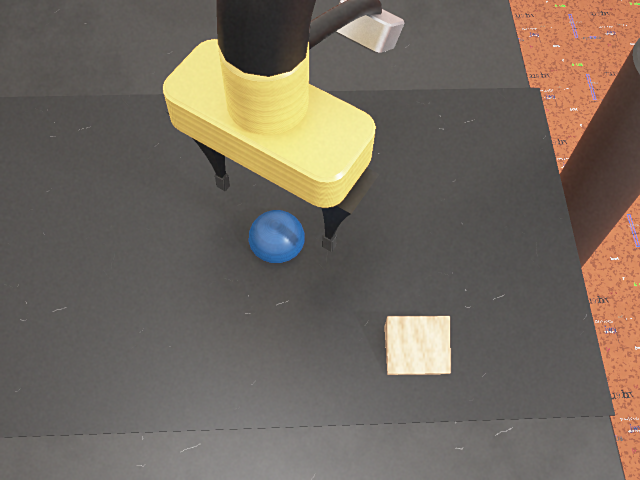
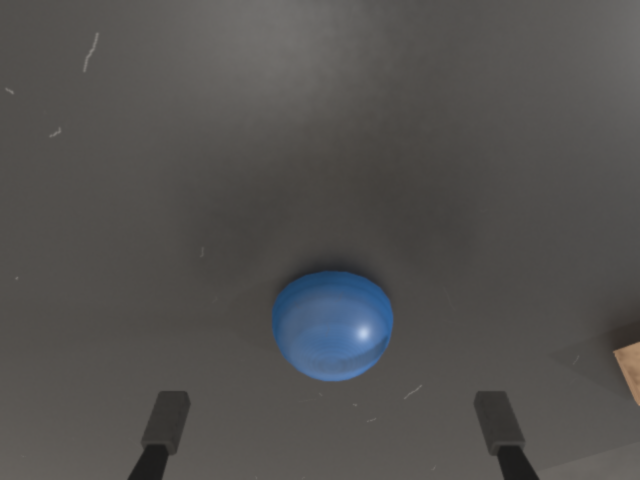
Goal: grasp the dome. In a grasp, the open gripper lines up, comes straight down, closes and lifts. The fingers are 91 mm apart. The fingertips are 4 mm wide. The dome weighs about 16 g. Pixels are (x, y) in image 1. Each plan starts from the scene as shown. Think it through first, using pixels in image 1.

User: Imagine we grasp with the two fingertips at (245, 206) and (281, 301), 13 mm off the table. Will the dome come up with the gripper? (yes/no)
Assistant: Way in: clear.
The fingers overlap it by 5 mm from their tips.
They only catch its edge, so the first finger pushes it aside.
Answer: no

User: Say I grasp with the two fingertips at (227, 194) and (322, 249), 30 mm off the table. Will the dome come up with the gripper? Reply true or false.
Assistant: Way in: clear.
Between the pads: nothing. They close 7 mm short of it.
Answer: false
